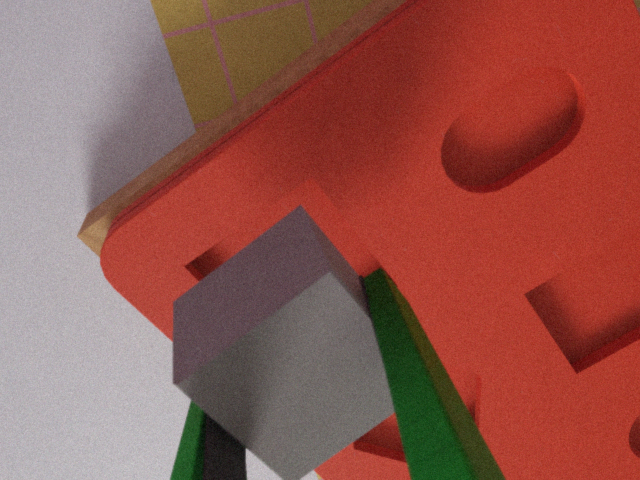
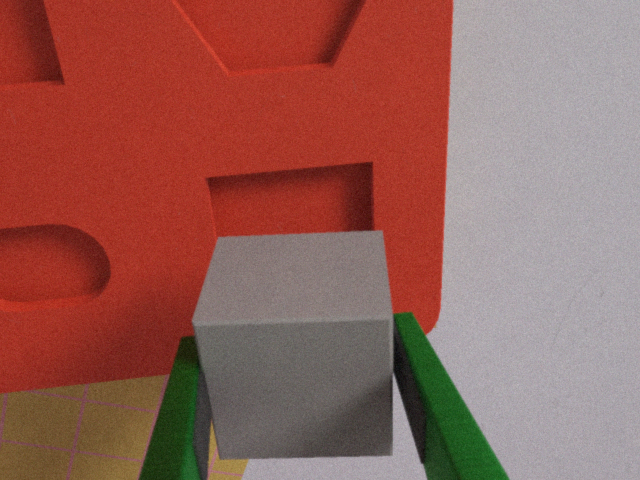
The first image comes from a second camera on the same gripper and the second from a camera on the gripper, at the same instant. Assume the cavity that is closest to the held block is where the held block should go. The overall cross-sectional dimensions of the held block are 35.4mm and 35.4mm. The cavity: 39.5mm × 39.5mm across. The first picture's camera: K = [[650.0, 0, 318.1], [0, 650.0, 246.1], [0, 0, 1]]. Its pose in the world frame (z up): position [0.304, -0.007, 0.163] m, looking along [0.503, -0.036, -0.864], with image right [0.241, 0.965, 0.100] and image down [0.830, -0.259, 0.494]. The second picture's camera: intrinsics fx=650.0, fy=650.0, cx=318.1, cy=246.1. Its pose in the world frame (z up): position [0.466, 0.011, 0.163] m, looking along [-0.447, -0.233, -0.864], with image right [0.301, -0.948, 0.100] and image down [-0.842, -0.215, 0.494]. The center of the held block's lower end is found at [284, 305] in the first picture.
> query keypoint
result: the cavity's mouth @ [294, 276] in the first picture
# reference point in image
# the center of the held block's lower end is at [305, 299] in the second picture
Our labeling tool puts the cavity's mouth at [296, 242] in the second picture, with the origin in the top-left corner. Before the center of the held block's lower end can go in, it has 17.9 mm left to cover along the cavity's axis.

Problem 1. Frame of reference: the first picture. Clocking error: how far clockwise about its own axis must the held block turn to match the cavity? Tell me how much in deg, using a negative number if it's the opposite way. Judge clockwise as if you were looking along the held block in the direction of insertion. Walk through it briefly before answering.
Across its leading end, its midline runs from [226, 348] to [343, 260]
Matched to the cavity, that would run from [226, 348] to [343, 260]
So it's rolled about 0°
So: 0

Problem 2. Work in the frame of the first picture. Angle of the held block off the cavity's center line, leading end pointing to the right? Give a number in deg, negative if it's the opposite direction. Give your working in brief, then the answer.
Leading end at [284, 305]
30 mm back along its center line: [307, 383]
If it were straight, that would be at [293, 395]
The difference has a component of 16.2 px to the right
At about 5.29 px/mm, that's 16.2 / 5.29 = 3.1 mm
Its tail end leans asin(3.1 / 30) = 6° that way, so its leading end points to the left
So: -6

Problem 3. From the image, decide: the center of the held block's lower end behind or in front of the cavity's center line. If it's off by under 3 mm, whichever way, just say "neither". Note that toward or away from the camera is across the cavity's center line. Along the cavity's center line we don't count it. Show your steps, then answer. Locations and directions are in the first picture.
The first picture: leading end at [284, 305], cavity at [294, 276]
The second picture: leading end at [305, 299], cavity at [296, 242]
Let g be the gap along the axis, d the offset away from the first picture's camera, and s the offset to the right in the first picture
s ≈ -3.1 mm
In the first picture it looks 6.2 mm out along the axis: 0.54 g + 0.84 d + 0.01 s = 6.2
In the second picture it looks 13.2 mm out along the axis: 0.49 g - 0.72 d - 0.48 s = 13.2
Solving: g = 17.9 mm, d = -4.1 mm
So: in front

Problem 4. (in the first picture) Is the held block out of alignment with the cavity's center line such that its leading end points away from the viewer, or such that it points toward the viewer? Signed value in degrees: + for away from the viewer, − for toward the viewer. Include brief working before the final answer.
If it were straight, the held block would be seen about 35° from end-on
It's seen about 31° from end-on
Its tail end leans 35 - 31 = 4° toward the viewer, so its leading end points away from the viewer
So: 4

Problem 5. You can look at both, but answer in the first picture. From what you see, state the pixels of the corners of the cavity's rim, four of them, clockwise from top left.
[183, 266], [312, 177], [398, 286], [278, 361]

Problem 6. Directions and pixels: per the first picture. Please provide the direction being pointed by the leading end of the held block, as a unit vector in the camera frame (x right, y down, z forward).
[-0.20, -0.41, 0.89]

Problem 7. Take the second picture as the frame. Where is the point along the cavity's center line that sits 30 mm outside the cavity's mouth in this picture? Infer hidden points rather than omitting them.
[306, 312]

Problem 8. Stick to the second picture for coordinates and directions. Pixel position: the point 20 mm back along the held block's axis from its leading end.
[301, 356]

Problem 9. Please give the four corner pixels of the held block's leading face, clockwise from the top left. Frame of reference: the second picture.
[221, 237], [379, 231], [381, 354], [240, 359]

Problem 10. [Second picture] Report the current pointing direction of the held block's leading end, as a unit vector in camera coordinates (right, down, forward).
[0.02, -0.51, 0.86]

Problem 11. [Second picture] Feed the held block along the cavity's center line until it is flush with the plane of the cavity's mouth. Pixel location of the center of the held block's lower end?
[299, 259]

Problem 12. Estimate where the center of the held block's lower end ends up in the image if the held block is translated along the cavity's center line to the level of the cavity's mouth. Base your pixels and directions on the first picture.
[280, 264]
